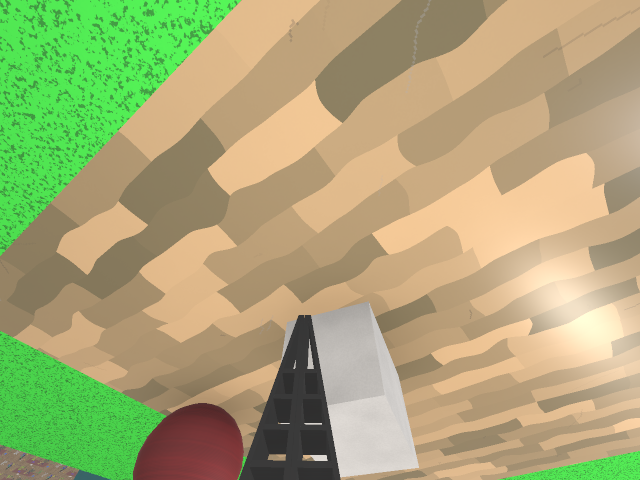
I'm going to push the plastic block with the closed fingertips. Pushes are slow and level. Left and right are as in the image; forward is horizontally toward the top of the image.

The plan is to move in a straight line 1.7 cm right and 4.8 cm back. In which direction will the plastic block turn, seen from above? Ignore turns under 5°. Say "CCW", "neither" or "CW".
neither

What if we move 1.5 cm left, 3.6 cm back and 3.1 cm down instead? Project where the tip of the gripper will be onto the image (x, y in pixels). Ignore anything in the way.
(286, 323)

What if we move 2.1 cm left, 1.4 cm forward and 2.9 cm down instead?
(268, 260)

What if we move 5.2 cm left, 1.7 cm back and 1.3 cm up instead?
(189, 369)
